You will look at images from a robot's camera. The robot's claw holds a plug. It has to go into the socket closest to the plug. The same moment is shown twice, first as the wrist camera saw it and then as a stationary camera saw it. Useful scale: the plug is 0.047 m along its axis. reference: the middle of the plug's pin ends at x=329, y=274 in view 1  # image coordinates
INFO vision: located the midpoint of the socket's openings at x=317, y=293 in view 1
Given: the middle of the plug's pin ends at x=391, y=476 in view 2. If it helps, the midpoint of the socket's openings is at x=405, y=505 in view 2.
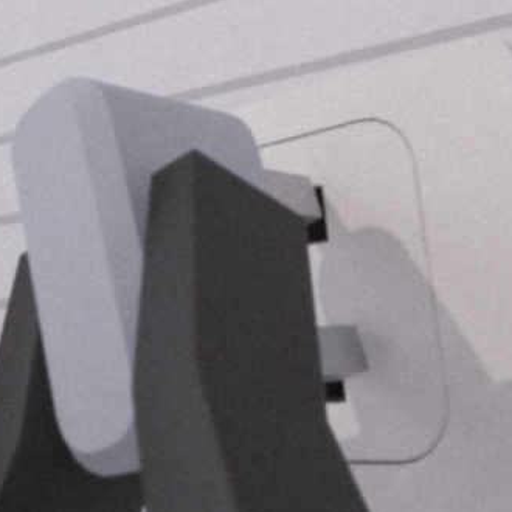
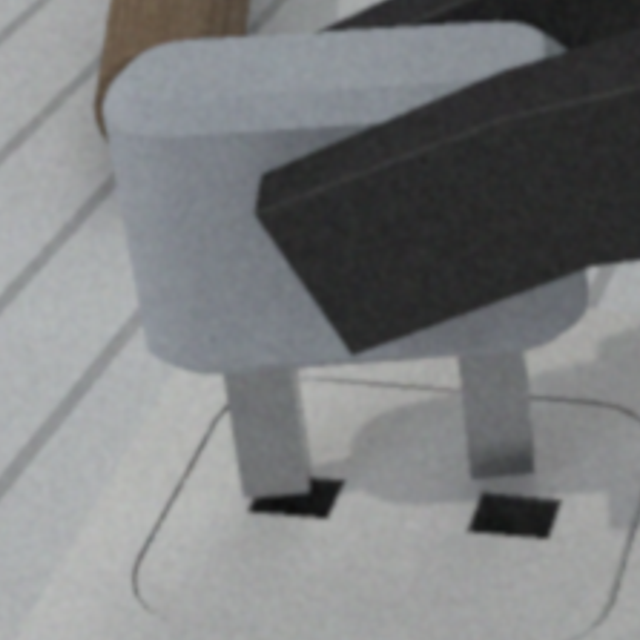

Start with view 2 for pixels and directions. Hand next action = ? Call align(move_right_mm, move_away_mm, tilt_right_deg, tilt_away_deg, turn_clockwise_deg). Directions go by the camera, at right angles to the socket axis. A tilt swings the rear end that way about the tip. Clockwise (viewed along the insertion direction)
align(1.0, -3.6, 1, -2, 14)
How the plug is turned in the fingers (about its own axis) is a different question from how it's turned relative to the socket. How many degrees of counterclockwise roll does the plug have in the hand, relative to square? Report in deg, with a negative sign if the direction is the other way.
0
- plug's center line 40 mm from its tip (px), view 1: x=120, y=265
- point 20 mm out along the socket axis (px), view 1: x=222, y=296
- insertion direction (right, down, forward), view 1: [0.64, 0.12, 0.76]
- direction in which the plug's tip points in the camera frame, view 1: [0.61, 0.15, 0.78]
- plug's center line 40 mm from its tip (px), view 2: x=347, y=129
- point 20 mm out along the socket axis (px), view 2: x=388, y=344
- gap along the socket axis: 1 mm
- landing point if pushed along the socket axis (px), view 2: x=392, y=483
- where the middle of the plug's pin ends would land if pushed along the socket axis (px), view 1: x=333, y=274
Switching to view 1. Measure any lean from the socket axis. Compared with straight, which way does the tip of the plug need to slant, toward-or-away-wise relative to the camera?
Toward the camera
